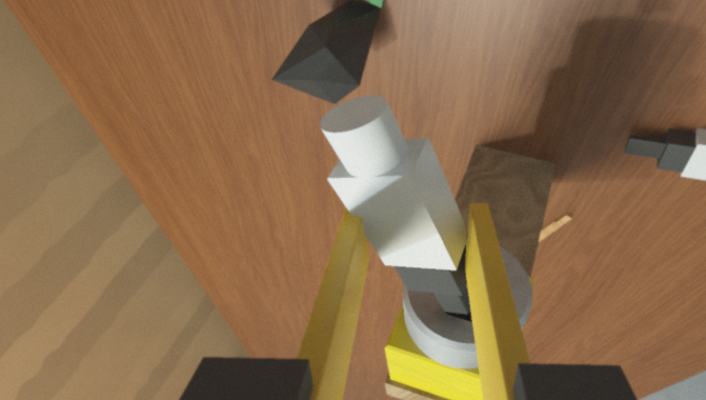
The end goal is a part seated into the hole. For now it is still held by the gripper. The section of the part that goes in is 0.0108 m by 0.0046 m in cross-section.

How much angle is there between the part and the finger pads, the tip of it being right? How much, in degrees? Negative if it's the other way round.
22
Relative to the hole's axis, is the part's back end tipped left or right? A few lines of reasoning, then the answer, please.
Tip at [457, 307]
50 mm back along its center line: [401, 202]
If it were straight, that would be at [472, 215]
The difference has a component of 73.6 px left
At about 4.01 px/mm, that's 73.6 / 4.01 = 18.4 mm
Its back end leans asin(18.4 / 50) = 22° that way, so its tip points right
=> left
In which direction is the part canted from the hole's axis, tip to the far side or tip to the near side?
near side
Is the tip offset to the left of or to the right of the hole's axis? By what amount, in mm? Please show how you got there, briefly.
Tip at [457, 307], hole at [461, 309]
Gap along the axis ≈ 4.6 mm
Pushed straight in, it lands at [456, 313]
Its miss has a component of 4.1 px left
Scale that way ≈ 2.93 px/mm
Offset = 4.1 / 2.93 = 1.4 mm
=> 1.4 mm left
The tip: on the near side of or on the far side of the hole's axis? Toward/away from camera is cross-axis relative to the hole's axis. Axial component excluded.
near side
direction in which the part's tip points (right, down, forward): [0.34, 0.65, 0.68]
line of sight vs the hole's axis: 26°
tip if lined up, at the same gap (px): [462, 303]
